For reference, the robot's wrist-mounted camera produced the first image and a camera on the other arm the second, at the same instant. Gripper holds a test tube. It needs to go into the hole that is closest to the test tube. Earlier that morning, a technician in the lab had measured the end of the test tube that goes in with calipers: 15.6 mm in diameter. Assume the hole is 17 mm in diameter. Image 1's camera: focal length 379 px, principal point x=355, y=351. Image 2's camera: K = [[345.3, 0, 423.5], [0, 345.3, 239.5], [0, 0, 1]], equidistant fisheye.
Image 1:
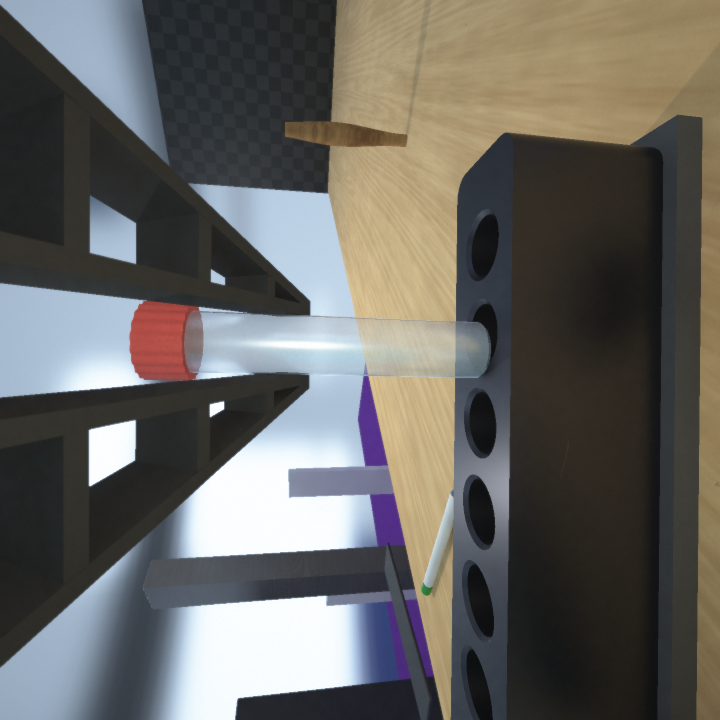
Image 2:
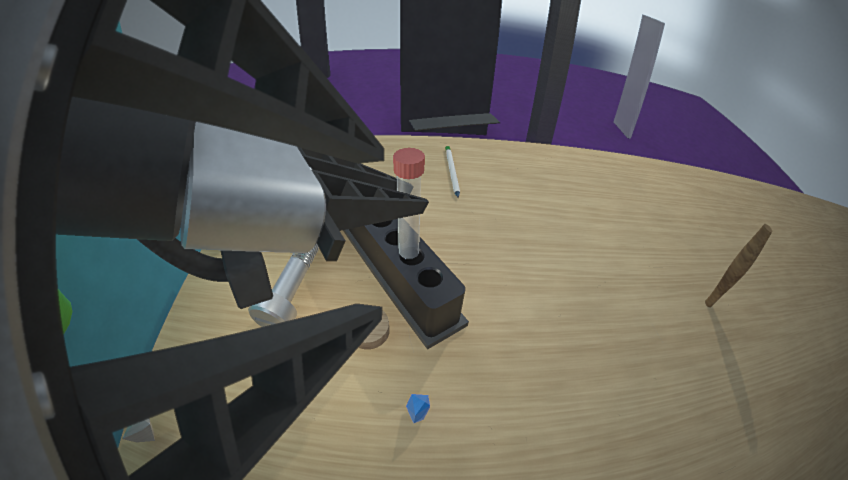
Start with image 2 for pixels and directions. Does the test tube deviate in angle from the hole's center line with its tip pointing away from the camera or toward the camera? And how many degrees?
Away, 1°
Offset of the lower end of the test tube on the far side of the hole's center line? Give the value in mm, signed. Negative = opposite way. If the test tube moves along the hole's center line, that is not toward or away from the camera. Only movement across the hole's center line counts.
3.9
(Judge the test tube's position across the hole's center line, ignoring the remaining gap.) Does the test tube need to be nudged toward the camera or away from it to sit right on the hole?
Toward it
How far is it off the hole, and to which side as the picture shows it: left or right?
2.3 mm to the left
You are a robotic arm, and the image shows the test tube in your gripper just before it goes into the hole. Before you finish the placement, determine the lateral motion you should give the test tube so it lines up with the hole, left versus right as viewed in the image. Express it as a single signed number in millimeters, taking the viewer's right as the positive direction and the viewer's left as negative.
+2.3 mm
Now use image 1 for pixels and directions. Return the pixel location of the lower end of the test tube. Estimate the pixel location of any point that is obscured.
x=478, y=350
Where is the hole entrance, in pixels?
x=479, y=334
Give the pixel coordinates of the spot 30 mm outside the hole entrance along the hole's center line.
x=374, y=331
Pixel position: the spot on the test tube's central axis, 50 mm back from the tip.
x=297, y=344
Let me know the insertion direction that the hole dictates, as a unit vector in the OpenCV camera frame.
[0.99, 0.01, 0.14]
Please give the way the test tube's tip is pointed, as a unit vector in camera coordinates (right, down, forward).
[0.99, 0.03, 0.14]
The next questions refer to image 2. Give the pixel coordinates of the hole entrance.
x=411, y=255
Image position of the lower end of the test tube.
x=408, y=252
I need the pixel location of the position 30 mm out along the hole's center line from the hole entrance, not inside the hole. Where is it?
x=411, y=227
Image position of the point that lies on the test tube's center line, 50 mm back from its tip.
x=408, y=202
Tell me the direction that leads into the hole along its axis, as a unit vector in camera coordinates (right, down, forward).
[-0.02, 0.71, 0.71]
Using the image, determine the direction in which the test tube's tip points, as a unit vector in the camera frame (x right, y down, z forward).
[-0.03, 0.70, 0.71]
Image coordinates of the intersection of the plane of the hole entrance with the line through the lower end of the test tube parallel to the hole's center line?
x=408, y=252
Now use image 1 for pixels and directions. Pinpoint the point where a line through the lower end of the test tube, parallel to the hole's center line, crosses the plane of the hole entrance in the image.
x=479, y=350
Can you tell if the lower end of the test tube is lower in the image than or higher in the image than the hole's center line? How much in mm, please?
Lower, 4.5 mm
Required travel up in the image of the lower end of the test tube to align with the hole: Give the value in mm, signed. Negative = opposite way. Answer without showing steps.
4.5
